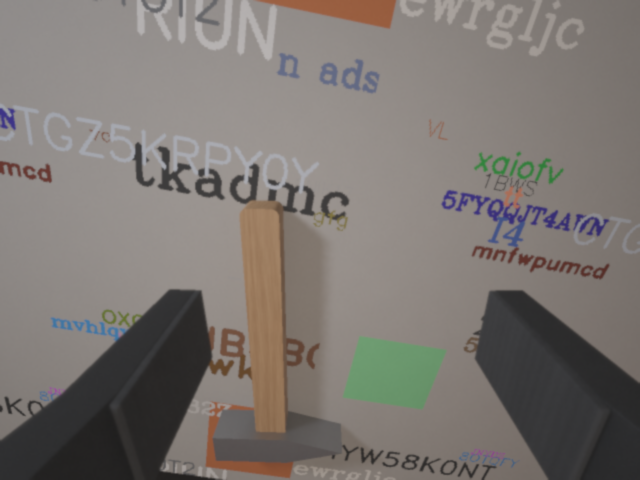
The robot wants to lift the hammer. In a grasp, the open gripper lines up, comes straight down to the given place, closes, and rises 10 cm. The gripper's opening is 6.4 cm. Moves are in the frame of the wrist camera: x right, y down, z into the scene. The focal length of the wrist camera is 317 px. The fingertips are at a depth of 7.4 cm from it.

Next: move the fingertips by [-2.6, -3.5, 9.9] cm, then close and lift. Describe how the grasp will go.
It swings in the fingers, since they grip too far from its center of mass.

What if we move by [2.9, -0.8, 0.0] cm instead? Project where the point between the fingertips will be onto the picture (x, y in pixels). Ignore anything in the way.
[465, 291]

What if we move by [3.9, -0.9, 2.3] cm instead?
[465, 274]

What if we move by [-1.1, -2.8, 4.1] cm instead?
[305, 217]

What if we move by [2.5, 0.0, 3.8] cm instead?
[404, 296]

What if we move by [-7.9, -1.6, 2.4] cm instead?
[84, 254]

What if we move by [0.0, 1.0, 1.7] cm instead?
[339, 344]

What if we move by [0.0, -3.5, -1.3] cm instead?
[348, 163]

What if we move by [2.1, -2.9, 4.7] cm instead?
[388, 217]
